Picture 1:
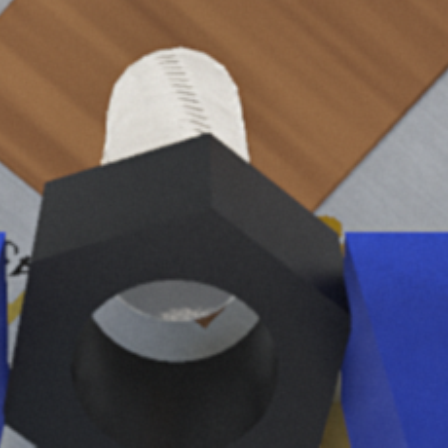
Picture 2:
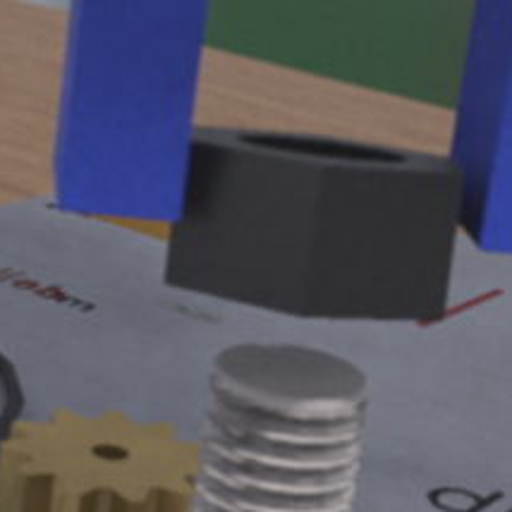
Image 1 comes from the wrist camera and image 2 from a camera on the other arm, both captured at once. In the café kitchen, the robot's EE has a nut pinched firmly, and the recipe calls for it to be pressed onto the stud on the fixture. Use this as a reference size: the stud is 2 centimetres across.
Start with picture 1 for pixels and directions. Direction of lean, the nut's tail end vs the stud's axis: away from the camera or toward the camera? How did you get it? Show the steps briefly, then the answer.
If it were straight, the nut would be seen about 23° from end-on
It's seen about 31° from end-on
Its tail end leans 31 - 23 = 8° away from the camera, so its leading end points toward the camera
=> Away
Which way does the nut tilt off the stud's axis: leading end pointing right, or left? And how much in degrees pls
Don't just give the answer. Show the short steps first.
Leading end at [176, 280]
10 mm back along its center line: [175, 331]
If it were straight, that would be at [176, 319]
The difference has a component of 0.8 px left
At about 9.72 px/mm, that's 0.8 / 9.72 = 0.1 mm
Its tail end leans asin(0.1 / 10) = 1° that way, so its leading end points right
=> Right, 1°
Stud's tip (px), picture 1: [175, 246]
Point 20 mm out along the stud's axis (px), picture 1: [175, 318]
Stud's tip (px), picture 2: [291, 370]
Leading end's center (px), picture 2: [303, 289]
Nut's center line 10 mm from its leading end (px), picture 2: [314, 206]
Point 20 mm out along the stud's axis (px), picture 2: [315, 211]
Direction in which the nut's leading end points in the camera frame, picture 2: [-0.12, 0.99, 0.12]
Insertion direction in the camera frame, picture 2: [-0.12, 0.96, 0.26]
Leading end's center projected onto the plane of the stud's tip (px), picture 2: [290, 370]
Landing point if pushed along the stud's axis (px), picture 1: [176, 245]
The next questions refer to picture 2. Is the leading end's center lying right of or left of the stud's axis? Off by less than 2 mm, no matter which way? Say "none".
none
